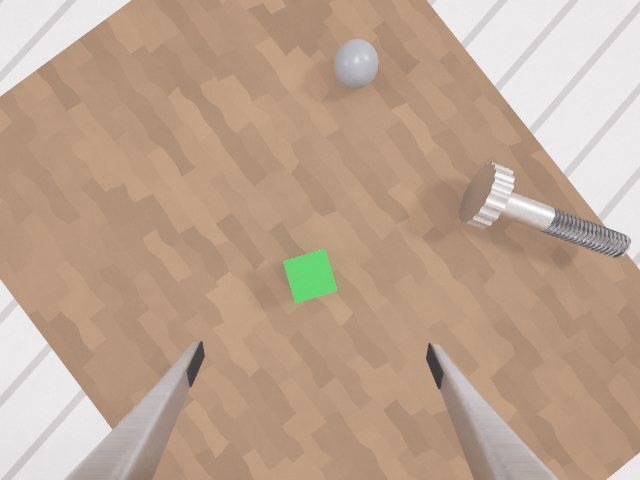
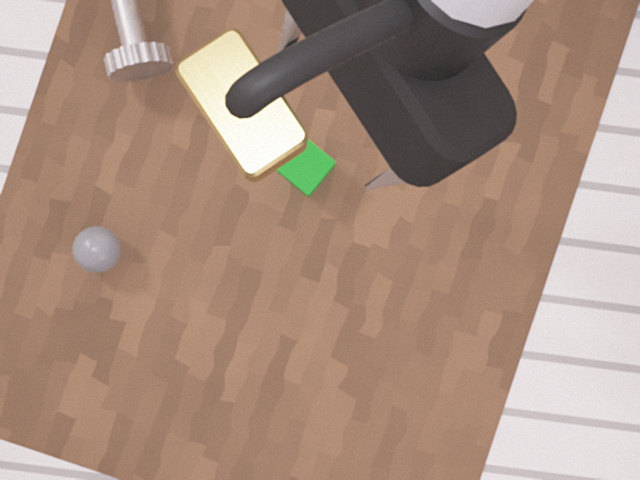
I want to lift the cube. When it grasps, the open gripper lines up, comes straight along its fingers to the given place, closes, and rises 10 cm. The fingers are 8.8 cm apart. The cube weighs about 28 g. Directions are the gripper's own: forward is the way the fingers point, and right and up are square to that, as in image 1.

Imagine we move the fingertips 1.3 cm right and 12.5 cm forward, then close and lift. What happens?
The fingers miss it, and close on air.
